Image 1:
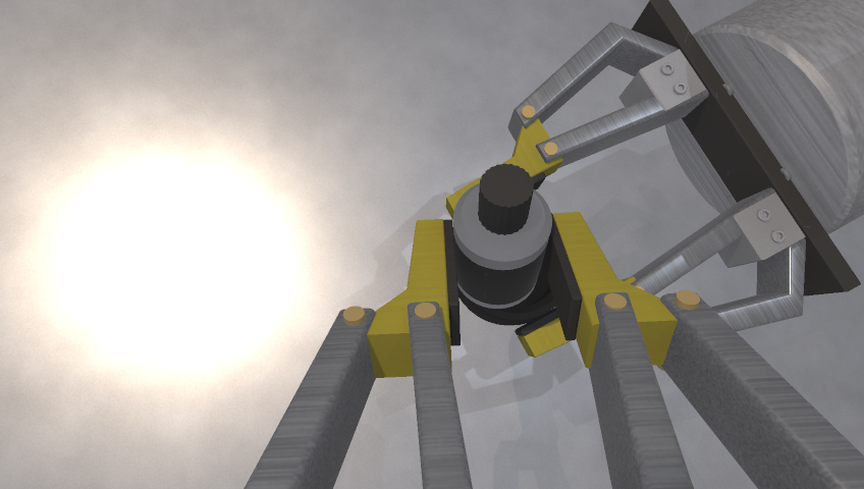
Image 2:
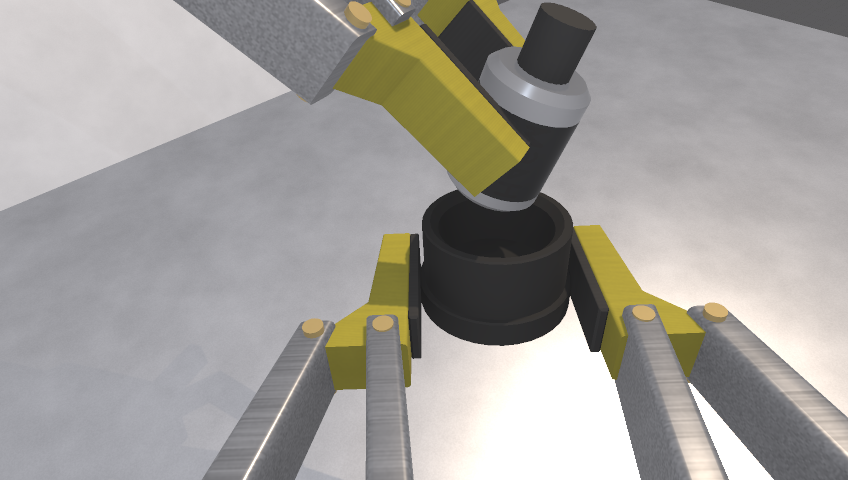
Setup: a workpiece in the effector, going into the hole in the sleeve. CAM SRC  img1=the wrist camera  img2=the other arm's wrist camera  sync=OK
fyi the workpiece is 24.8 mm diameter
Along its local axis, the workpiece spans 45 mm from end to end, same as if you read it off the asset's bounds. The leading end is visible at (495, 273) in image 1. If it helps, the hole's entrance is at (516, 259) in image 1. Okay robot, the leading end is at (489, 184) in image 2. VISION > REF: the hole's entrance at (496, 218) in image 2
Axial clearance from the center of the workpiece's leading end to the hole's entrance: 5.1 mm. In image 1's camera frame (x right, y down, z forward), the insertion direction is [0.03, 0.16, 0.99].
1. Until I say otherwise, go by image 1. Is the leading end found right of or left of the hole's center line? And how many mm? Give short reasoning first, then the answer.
Leading end at (495, 273), hole at (516, 259)
Gap along the axis ≈ 5.1 mm
Pushed straight in, it lands at (493, 275)
Its miss has a component of 23.2 px left
Scale that way ≈ 3.21 px/mm
Offset = 23.2 / 3.21 = 7.2 mm
So: 7.2 mm left

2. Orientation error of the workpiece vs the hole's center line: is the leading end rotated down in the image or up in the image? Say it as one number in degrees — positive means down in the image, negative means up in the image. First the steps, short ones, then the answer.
Leading end at (495, 273)
30 mm back along its center line: (502, 219)
If it were straight, that would be at (506, 260)
The difference has a component of 42.5 px up in the image
At about 3.96 px/mm, that's 42.5 / 3.96 = 10.7 mm
Its rear end leans asin(10.7 / 30) = 21° that way, so its leading end points down in the image
So: 21

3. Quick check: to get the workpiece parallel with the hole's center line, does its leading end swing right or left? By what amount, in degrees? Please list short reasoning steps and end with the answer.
Leading end at (495, 273)
30 mm back along its center line: (502, 219)
If it were straight, that would be at (506, 260)
The difference has a component of 2.5 px left
At about 4.03 px/mm, that's 2.5 / 4.03 = 0.6 mm
Its rear end leans asin(0.6 / 30) = 1° that way, so its leading end points right
So: 1 degree left

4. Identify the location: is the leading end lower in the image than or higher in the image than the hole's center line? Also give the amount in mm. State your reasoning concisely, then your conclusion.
Leading end at (495, 273), hole at (516, 259)
Gap along the axis ≈ 5.1 mm
Pushed straight in, it lands at (493, 275)
Its miss has a component of 15.9 px down in the image
Scale that way ≈ 3.18 px/mm
Offset = 15.9 / 3.18 = 5.0 mm
So: 5.0 mm lower
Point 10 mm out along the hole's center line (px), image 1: (521, 254)
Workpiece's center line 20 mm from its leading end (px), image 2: (520, 119)
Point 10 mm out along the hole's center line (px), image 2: (497, 183)
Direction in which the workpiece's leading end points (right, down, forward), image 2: [-0.28, 0.70, 0.66]
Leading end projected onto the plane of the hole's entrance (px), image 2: (488, 201)

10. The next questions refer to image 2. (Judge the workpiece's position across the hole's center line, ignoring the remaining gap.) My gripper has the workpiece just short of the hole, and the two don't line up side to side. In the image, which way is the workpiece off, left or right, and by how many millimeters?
Left, 2.1 mm

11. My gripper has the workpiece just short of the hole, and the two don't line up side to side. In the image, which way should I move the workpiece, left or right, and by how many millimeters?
Right, 2.1 mm
